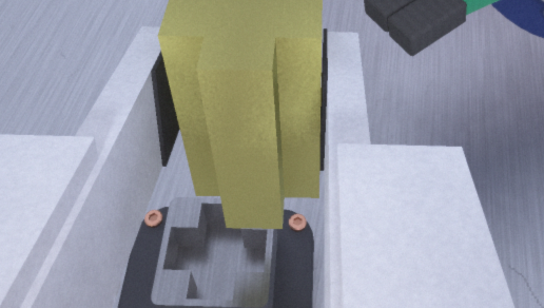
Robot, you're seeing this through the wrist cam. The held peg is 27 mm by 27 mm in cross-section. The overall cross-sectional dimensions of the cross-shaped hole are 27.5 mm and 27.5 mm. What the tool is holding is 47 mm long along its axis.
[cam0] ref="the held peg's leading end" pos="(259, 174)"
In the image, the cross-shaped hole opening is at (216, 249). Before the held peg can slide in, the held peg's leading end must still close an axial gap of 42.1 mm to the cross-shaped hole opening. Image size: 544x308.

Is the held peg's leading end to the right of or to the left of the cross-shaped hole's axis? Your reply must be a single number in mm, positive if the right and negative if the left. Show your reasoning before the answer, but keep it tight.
Lower end at (259, 174), cross-shaped hole at (216, 249)
Gap along the axis ≈ 42.1 mm
Pushed straight in, it lands at (268, 250)
Its miss has a component of 50.9 px to the right
Scale that way ≈ 3.66 px/mm
Offset = 50.9 / 3.66 = 13.9 mm
Final answer: 13.9
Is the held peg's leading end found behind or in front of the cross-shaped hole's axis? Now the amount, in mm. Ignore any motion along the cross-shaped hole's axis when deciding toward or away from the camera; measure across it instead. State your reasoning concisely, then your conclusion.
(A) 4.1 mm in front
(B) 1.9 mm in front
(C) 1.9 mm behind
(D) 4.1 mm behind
Lower end at (259, 174), cross-shaped hole at (216, 249)
Gap along the axis ≈ 42.1 mm
Pushed straight in, it lands at (268, 250)
Its miss has a component of 14.0 px toward the viewer
Scale that way ≈ 3.43 px/mm
Offset = 14.0 / 3.43 = 4.1 mm
Final answer: A
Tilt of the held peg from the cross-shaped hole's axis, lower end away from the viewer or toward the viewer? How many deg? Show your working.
If it were straight, the held peg would be seen about 30° from end-on
It's seen about 35° from end-on
Its upper end leans 35 - 30 = 5° away from the viewer, so its lower end points toward the viewer
Final answer: 5° toward
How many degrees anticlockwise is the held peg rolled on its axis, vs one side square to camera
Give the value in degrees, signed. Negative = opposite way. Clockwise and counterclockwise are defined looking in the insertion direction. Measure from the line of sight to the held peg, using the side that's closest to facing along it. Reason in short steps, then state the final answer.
Across its lower end, its midline runs from (200, 173) to (319, 175)
Square to the camera, that would run from (199, 182) to (318, 167)
So it's rolled about 10° clockwise
Final answer: -10
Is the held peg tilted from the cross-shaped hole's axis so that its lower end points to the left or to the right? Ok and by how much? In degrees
1° left
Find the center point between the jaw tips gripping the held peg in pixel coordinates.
(252, 71)
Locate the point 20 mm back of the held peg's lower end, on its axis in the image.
(253, 116)
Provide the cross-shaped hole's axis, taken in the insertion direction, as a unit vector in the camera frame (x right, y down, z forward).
[-0.02, 0.65, 0.76]
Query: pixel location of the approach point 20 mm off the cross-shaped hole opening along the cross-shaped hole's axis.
(207, 216)
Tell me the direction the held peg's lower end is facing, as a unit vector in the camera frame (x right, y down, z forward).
[-0.01, 0.72, 0.69]
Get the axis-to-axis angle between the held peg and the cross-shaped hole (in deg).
5
